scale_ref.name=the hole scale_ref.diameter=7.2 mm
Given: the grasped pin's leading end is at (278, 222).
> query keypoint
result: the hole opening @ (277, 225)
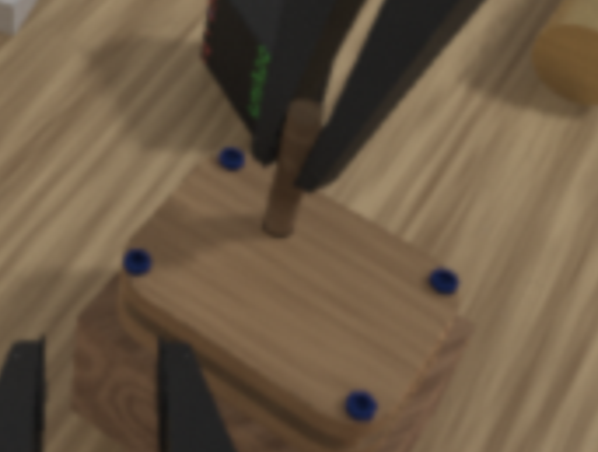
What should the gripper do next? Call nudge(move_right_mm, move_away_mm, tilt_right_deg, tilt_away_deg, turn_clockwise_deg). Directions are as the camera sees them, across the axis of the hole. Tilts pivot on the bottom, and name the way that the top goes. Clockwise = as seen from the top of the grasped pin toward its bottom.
nudge(-0.1, 0.0, 0, 0, 0)
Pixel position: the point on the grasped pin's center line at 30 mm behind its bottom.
(302, 129)
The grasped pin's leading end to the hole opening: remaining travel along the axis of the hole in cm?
0.10 cm
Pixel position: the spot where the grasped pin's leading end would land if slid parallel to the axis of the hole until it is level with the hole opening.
(278, 225)
